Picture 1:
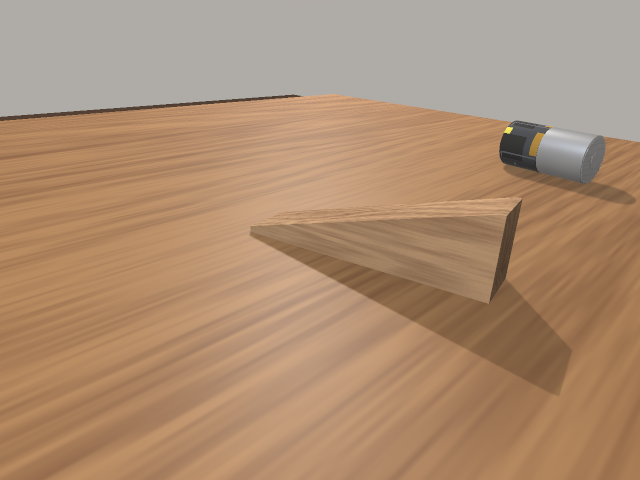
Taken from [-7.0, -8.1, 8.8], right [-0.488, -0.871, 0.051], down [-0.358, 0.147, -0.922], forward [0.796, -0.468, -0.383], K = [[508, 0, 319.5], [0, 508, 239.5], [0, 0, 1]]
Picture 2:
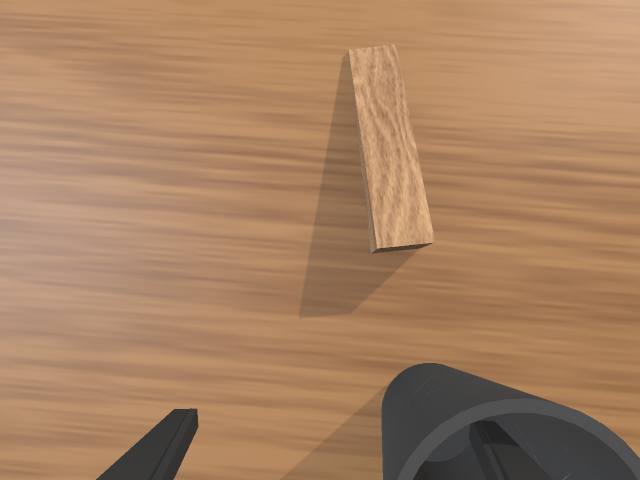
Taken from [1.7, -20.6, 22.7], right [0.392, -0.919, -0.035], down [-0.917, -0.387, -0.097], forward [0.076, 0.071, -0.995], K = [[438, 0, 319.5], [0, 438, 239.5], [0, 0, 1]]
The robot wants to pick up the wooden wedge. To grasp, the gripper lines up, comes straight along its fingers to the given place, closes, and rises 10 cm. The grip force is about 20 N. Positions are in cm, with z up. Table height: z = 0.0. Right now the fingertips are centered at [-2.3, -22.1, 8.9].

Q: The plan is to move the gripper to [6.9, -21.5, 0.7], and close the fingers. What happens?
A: It's held firmly, and lifts cleanly.
